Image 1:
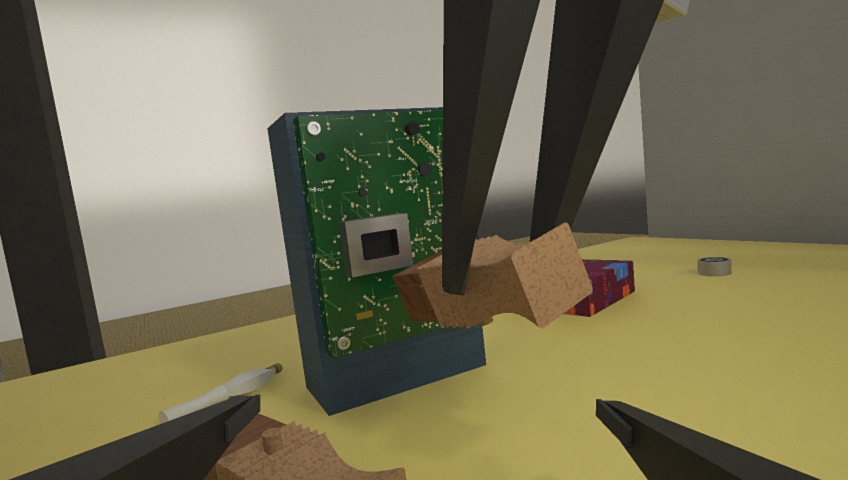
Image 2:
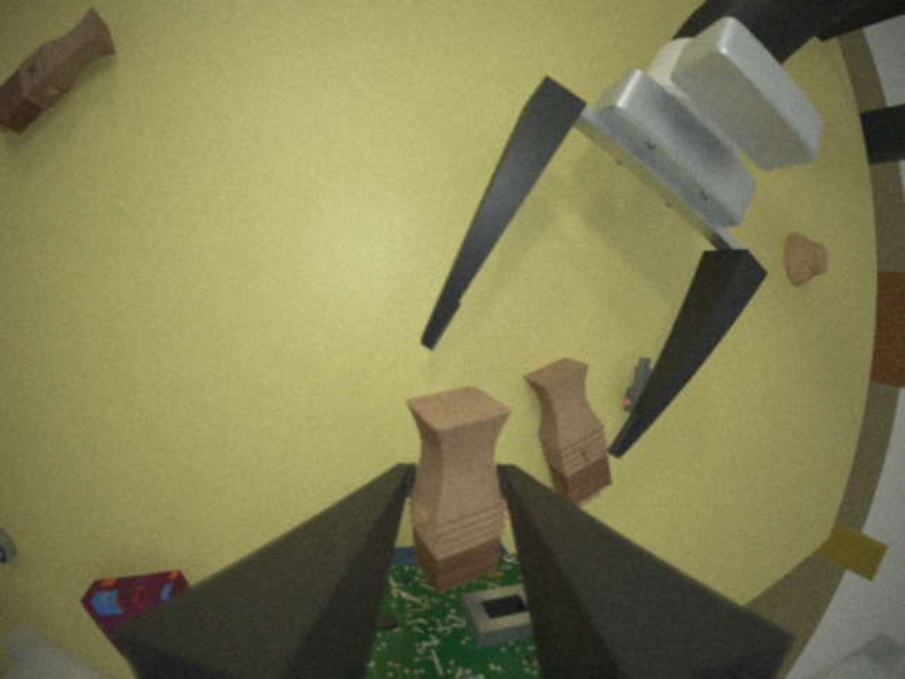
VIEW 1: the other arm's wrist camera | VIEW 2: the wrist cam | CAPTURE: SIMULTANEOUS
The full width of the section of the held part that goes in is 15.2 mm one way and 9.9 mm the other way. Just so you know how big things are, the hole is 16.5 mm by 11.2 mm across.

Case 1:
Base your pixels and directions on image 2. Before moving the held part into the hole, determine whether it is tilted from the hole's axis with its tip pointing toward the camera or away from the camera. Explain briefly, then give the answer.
If it were straight, the held part would be seen about 51° from end-on
It's seen about 41° from end-on
Its rear end leans 51 - 41 = 10° toward the camera, so its tip points away from the camera
So: Away

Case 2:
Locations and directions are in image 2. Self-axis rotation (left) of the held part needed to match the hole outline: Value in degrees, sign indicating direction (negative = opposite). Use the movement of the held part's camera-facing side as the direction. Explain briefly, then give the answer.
Across its tip, its midline runs from (439, 583) to (470, 571)
Matched to the hole, that would run from (438, 580) to (472, 574)
So it's rolled about 14° right
So: 14

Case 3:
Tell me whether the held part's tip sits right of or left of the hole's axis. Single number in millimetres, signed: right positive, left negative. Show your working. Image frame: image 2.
Tip at (455, 577), hole at (504, 606)
Gap along the axis ≈ 1.6 mm
Pushed straight in, it lands at (455, 580)
Its miss has a component of 52.6 px left
Scale that way ≈ 2.52 px/mm
Offset = 52.6 / 2.52 = 20.9 mm
So: -20.9

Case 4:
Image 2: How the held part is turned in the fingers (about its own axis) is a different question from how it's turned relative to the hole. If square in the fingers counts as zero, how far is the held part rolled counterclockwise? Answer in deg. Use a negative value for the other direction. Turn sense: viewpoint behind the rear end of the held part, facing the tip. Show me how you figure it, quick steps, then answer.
Across its tip, its midline runs from (439, 583) to (470, 571)
Square in the fingers, that would run from (437, 577) to (473, 577)
So it's rolled about 30° counterclockwise
So: 30

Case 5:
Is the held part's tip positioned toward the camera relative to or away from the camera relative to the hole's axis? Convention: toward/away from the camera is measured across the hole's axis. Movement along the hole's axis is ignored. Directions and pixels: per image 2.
Away

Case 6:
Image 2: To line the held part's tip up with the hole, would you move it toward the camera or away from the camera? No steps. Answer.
Toward
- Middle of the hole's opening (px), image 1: (380, 244)
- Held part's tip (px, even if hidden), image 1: (417, 286)
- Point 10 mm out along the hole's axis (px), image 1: (389, 245)
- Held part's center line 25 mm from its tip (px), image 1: (449, 283)
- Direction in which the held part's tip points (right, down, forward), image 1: [-0.52, 0.12, 0.85]
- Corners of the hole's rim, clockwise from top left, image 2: (479, 600), (518, 593), (530, 611), (489, 619)
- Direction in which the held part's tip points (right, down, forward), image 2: [-0.01, 0.96, 0.28]
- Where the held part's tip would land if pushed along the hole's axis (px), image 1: (415, 285)

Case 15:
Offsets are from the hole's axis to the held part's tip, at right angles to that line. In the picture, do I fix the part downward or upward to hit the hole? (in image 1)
Fix it upward in the picture.

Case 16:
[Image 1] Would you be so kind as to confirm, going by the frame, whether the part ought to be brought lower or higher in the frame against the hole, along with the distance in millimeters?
Higher, 13.9 mm

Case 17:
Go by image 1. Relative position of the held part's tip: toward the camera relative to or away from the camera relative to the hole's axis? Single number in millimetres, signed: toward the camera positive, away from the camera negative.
-20.5

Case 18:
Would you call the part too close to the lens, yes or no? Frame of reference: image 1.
No
